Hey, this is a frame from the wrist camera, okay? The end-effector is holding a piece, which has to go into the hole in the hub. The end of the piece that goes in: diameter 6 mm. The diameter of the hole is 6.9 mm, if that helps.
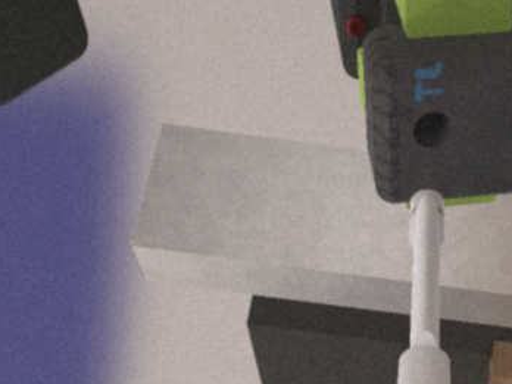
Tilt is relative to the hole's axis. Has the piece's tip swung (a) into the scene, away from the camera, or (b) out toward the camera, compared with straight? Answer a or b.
a
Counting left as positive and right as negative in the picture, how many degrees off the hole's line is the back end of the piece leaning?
10°
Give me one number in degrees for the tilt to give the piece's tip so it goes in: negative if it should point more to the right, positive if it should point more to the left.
+10°
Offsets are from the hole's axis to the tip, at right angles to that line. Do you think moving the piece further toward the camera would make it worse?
No
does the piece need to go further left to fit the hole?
no
